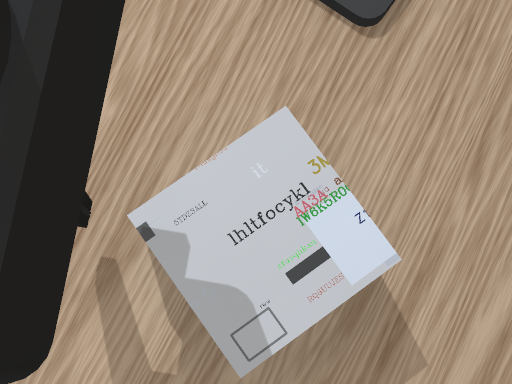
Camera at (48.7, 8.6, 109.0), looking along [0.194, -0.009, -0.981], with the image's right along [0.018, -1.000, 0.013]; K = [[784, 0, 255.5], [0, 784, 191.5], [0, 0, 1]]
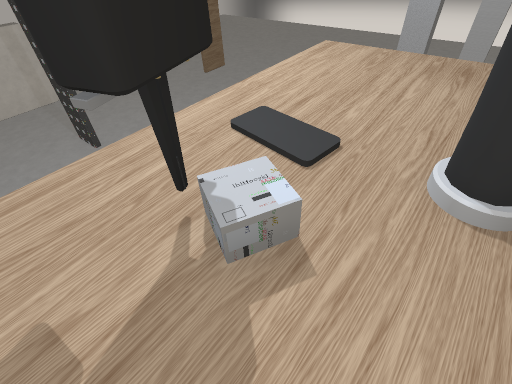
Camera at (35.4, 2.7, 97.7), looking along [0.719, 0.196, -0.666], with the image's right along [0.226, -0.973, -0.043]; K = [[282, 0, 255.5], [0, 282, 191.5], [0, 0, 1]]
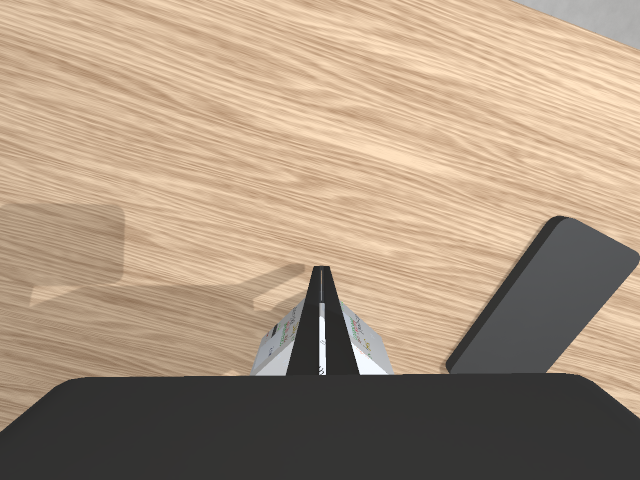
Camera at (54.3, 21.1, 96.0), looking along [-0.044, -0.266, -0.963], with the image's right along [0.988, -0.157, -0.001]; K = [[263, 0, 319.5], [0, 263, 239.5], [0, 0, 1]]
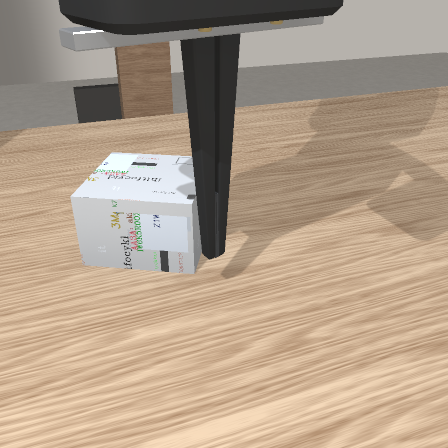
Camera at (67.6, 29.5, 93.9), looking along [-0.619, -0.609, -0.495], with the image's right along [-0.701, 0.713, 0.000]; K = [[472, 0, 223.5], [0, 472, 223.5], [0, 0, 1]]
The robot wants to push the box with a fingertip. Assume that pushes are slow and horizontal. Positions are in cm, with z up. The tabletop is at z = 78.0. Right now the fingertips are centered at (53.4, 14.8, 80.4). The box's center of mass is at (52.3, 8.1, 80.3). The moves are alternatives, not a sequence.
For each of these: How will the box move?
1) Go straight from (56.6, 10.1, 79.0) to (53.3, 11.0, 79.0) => It slides, and turns counterclockwise by about 20° (seen from above).
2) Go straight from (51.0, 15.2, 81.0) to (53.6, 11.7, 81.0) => It slides, and turns clockwise by about 15° (seen from above).
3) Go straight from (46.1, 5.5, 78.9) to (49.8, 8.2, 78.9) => It slides, and turns clockwise by about 15° (seen from above).
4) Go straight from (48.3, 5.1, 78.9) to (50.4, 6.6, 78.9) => It slides along with almost no turn.
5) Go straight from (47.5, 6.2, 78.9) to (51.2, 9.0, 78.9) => It slides, and turns clockwise by about 25° (seen from above).
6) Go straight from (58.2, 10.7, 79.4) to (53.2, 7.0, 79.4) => It slides, and turns clockwise by about 25° (seen from above).
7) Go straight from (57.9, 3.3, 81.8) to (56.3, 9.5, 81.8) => It slides, and turns counterclockwise by about 25° (seen from above).
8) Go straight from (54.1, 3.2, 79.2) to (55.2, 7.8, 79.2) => It slides, and turns counterclockwise by about 25° (seen from above).
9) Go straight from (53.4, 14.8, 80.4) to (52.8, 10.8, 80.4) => It slides along with almost no turn.
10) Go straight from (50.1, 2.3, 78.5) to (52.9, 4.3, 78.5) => It slides, and turns counterclockwise by about 20° (seen from above).
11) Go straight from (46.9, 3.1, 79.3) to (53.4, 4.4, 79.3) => It slides, and turns counterclockwise by about 30° (seen from above).
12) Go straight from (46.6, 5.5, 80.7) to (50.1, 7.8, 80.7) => It slides, and turns clockwise by about 10° (seen from above).
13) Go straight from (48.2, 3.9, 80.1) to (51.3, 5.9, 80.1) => It slides, and turns counterclockwise by about 10° (seen from above).
